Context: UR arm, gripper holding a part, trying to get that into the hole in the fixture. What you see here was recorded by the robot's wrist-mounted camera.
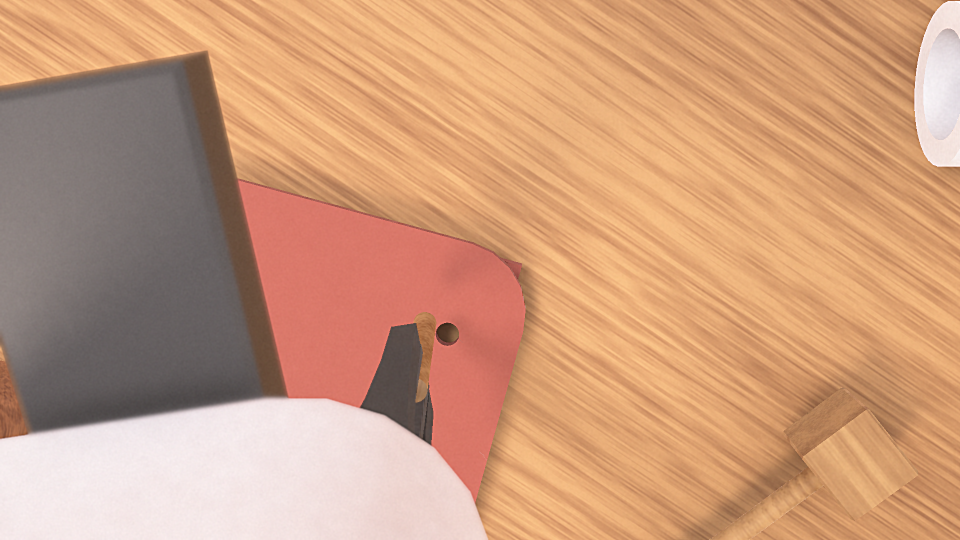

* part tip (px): (424, 322)
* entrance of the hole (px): (447, 334)
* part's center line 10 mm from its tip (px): (421, 342)
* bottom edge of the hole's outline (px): (447, 345)
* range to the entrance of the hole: 21.2 cm
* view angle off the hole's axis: 13°
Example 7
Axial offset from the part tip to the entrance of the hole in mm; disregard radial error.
Can't tell exactly from nearly end-on: roughly 0 to 21 mm. A look from the side would settle it.
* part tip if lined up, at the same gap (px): (442, 348)
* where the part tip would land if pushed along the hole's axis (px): (430, 310)
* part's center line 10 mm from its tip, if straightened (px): (419, 334)
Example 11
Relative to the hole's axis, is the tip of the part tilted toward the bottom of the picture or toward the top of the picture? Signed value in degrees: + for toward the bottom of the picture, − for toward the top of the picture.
-8
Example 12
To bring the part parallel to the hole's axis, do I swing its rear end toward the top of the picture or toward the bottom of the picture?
up
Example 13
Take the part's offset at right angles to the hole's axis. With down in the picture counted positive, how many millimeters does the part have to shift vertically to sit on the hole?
4.6 mm
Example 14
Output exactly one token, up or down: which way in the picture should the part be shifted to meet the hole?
down
